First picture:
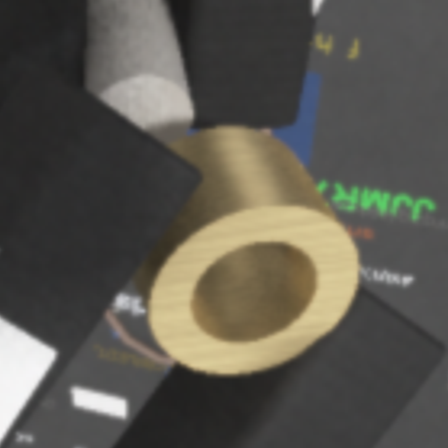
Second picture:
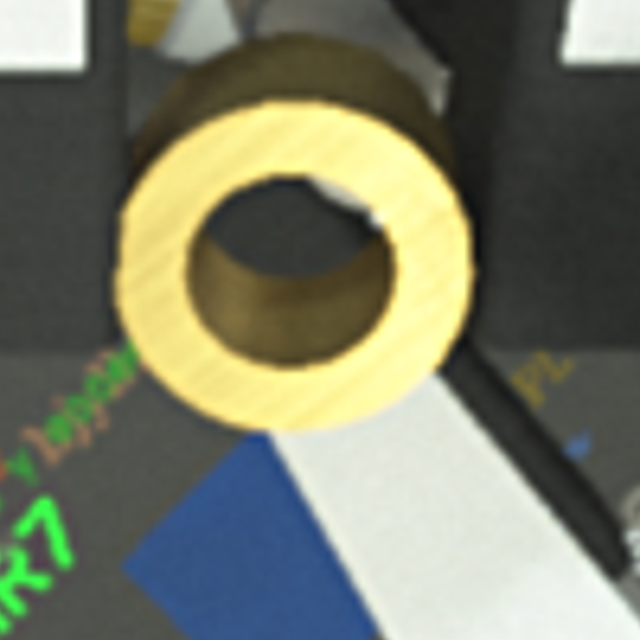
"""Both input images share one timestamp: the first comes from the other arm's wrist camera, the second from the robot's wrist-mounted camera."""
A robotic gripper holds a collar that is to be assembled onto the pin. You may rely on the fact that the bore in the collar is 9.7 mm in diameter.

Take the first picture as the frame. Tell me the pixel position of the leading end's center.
(209, 208)
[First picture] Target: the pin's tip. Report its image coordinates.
(141, 118)
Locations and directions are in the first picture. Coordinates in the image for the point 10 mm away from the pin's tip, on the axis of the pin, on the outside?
(153, 192)
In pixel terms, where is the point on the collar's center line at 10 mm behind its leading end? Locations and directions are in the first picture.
(250, 285)
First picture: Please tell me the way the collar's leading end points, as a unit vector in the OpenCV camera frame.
[-0.14, -0.57, 0.81]
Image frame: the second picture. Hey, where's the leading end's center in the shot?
(292, 188)
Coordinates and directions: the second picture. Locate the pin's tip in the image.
(377, 126)
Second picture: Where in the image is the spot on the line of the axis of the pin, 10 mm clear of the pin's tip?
(398, 163)
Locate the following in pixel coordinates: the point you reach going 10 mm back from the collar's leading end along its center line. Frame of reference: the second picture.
(290, 265)
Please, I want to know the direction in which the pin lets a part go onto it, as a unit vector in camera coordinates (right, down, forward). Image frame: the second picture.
[0.04, -0.32, 0.95]
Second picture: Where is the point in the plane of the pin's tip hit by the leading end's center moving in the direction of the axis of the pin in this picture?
(279, 151)
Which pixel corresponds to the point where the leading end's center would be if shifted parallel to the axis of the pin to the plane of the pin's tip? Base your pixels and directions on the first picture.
(194, 138)
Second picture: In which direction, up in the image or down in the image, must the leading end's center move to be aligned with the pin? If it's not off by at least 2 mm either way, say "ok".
ok
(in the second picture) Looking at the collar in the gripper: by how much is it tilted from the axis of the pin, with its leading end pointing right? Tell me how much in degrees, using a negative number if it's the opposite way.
+4
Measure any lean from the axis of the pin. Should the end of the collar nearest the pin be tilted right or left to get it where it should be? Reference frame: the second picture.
left
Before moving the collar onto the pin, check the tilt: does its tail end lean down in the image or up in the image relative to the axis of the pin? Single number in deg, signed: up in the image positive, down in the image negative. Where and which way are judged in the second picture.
-9
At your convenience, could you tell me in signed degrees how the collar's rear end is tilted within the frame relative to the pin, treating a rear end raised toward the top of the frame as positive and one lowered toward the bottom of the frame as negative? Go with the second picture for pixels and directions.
-9°
